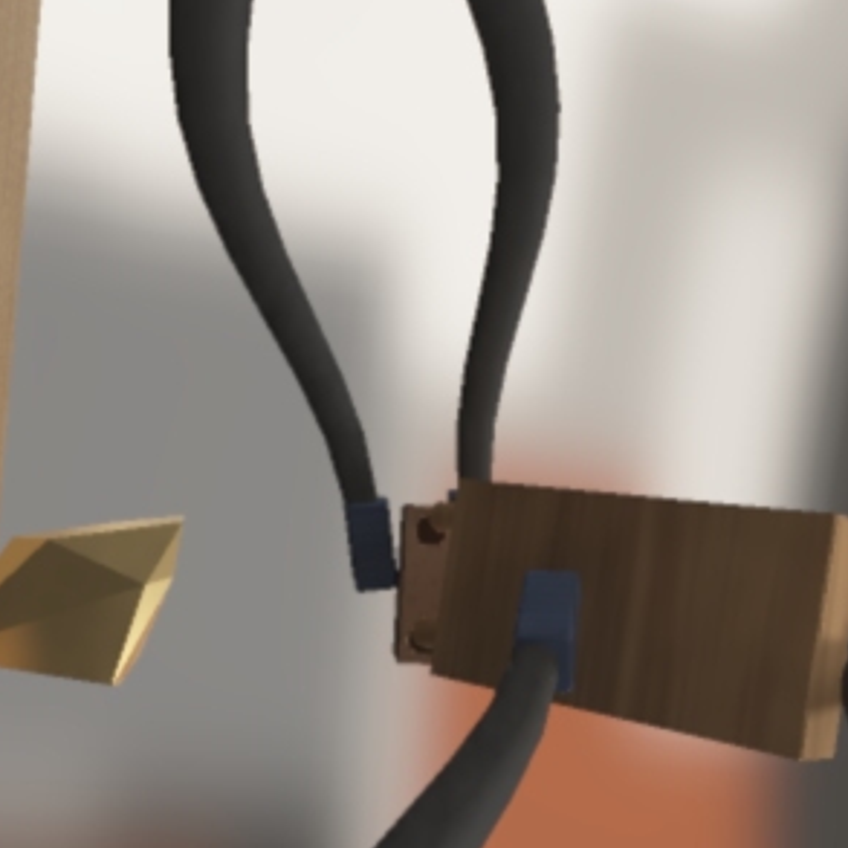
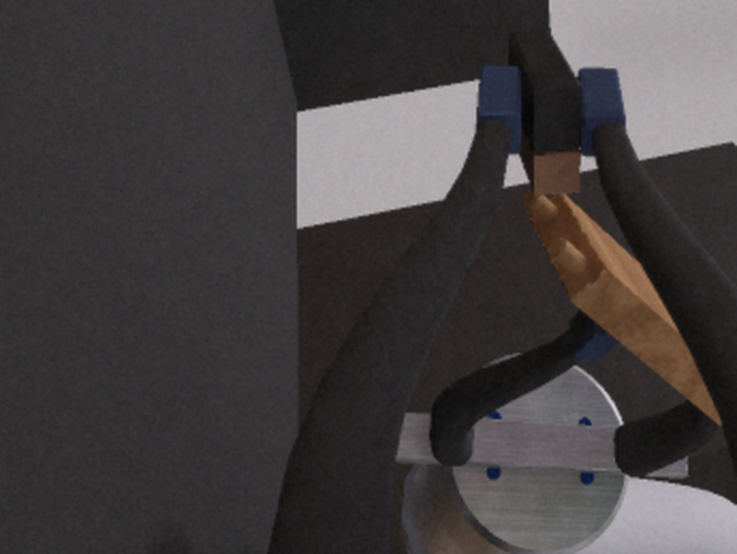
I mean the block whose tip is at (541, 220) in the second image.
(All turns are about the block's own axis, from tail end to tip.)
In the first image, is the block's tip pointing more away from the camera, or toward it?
away
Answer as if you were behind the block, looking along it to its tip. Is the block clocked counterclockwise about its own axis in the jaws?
no
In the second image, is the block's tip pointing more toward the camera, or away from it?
toward
